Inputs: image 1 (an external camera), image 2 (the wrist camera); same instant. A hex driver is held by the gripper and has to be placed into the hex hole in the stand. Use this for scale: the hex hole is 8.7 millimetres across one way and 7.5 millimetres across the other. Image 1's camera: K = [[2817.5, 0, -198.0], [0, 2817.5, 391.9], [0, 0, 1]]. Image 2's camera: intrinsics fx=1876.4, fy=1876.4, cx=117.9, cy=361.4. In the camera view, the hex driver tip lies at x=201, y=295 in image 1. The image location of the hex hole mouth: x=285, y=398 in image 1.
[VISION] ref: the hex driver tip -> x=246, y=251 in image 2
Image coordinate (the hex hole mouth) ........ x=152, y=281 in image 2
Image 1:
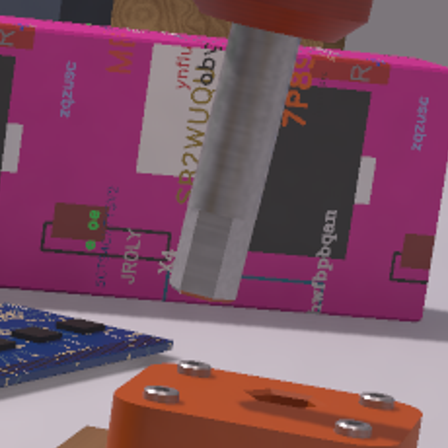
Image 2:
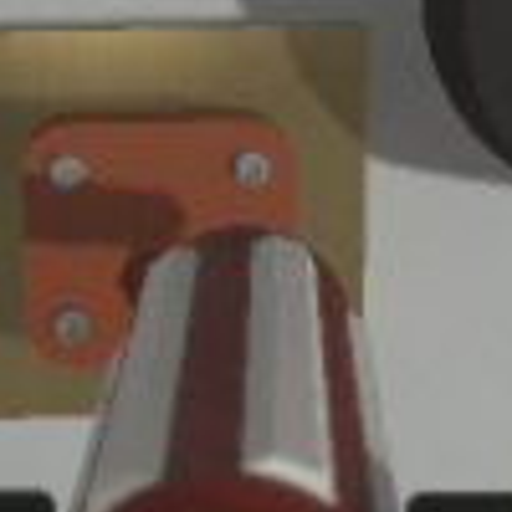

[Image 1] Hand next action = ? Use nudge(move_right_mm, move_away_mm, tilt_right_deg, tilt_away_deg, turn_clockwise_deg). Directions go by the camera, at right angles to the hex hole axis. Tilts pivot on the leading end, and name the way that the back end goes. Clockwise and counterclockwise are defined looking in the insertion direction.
nudge(11.4, 4.0, -5, -1, 0)
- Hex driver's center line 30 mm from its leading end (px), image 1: x=263, y=41
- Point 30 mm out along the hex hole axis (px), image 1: x=324, y=145
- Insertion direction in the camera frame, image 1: [-0.11, 0.97, 0.21]
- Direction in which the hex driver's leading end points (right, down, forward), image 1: [-0.21, 0.96, 0.21]
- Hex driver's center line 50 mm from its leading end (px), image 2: x=239, y=381
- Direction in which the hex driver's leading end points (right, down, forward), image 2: [0.08, -0.29, 0.95]
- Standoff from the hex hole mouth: 11 mm
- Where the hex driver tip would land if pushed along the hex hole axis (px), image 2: x=239, y=232
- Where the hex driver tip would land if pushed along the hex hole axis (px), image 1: x=187, y=390
